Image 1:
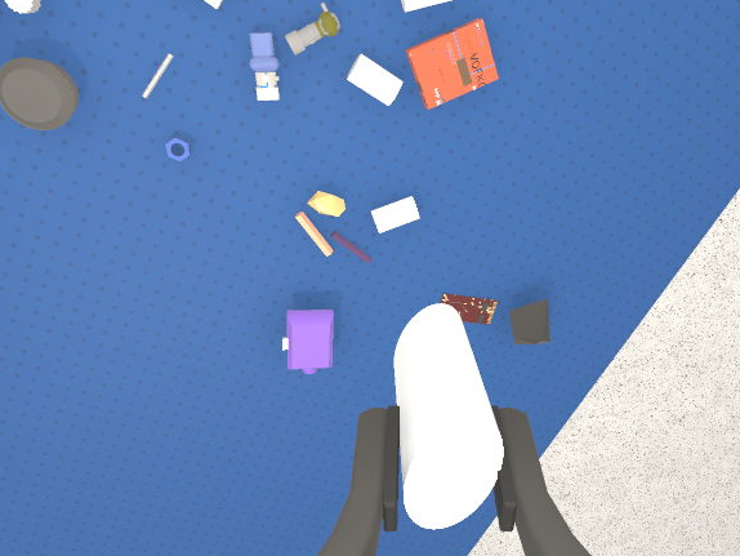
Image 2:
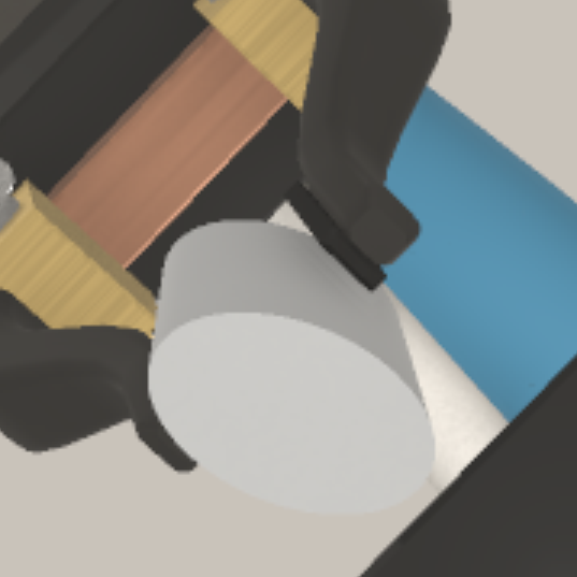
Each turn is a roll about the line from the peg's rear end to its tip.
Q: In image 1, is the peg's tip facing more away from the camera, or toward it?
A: away

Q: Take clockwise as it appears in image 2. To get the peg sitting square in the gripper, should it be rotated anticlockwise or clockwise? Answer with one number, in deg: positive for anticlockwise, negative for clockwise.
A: -20

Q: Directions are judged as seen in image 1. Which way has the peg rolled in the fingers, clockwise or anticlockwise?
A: clockwise
